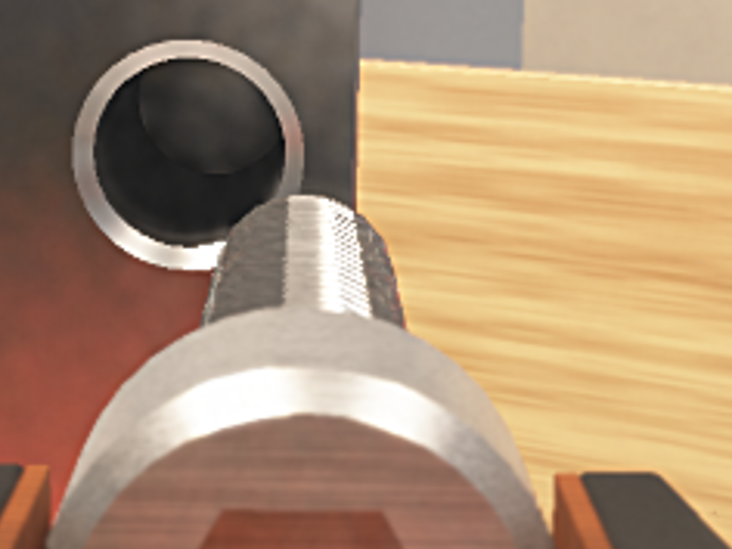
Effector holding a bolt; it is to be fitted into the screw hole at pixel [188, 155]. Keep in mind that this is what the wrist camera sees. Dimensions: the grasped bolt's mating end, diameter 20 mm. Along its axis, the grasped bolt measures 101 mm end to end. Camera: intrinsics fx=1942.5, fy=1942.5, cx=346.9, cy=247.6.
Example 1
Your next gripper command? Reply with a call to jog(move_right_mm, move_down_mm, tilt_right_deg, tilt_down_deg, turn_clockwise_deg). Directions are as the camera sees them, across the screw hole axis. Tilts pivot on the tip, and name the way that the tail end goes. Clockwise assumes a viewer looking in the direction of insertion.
jog(-12.2, -13.8, 0, 0, 0)
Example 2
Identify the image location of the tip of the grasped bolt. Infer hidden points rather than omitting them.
(303, 281)
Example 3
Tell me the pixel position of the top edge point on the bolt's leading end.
(302, 199)
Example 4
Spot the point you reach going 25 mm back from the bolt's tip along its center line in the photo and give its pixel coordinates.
(302, 334)
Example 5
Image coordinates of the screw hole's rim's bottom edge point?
(189, 251)
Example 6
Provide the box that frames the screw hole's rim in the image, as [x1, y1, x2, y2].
[92, 59, 284, 250]
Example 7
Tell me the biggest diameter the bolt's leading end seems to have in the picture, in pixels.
167
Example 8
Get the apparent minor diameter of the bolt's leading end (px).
162
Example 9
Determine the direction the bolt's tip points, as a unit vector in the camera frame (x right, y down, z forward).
[-0.02, -0.19, 0.98]
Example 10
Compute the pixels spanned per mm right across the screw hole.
9.4
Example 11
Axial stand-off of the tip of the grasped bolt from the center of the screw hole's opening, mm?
Can't tell exactly from nearly end-on: about 0 to 14 mm. A look from the side would settle it.
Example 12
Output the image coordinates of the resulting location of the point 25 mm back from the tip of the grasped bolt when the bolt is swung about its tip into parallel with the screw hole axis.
(302, 333)
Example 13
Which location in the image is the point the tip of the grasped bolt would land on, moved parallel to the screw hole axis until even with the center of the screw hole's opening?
(303, 281)
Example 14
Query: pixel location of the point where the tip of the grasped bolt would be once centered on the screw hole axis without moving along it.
(188, 156)
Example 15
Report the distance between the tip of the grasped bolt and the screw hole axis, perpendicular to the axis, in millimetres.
18.4
